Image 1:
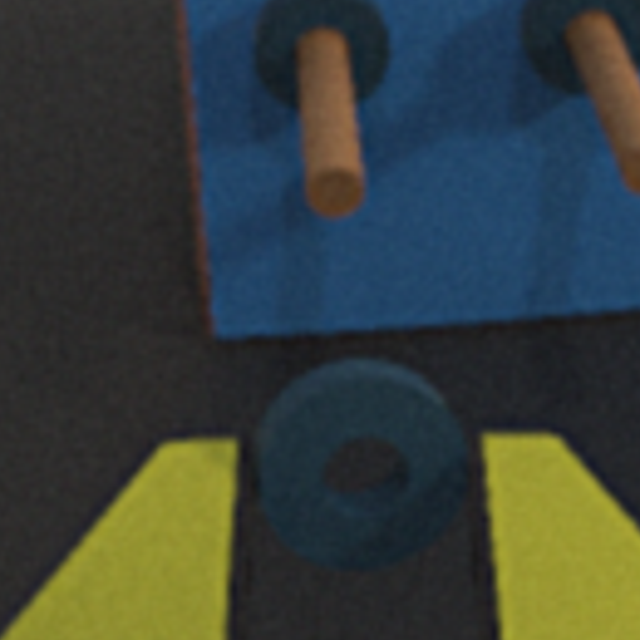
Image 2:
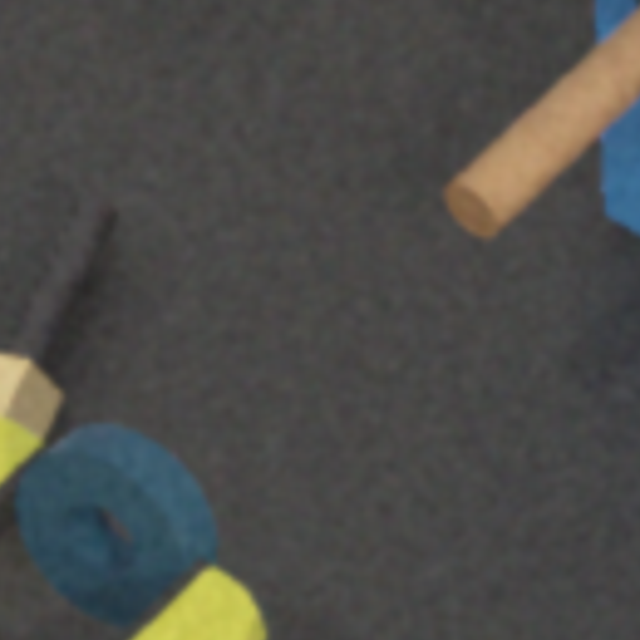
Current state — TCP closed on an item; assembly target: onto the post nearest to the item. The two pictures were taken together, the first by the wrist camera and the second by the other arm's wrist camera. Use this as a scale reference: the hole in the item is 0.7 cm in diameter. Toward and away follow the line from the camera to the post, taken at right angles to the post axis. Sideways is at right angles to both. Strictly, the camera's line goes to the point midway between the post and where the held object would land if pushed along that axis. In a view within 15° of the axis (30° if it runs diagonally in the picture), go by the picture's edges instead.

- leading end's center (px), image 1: [354, 454]
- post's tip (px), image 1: [335, 193]
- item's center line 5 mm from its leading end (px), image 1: [365, 477]
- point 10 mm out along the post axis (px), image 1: [340, 245]
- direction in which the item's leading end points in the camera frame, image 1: [-0.15, -0.05, 0.99]
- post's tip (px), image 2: [471, 210]
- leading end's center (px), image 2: [135, 511]
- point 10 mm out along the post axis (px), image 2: [398, 278]
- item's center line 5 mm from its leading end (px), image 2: [99, 541]
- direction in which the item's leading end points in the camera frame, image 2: [0.45, -0.47, 0.76]
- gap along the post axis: 43.1 mm
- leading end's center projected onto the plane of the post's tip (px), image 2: [466, 201]
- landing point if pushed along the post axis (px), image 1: [330, 186]
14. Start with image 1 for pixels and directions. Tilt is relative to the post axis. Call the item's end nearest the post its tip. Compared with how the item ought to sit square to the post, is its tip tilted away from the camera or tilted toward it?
Away from the camera
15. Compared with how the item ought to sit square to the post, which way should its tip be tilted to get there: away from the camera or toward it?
Toward it
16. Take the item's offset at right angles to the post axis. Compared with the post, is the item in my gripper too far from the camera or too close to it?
It's too close to the camera.
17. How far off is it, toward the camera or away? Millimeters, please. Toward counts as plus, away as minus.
+1.0 mm
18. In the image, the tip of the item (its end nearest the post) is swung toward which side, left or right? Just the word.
left
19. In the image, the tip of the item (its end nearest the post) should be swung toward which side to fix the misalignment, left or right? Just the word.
right
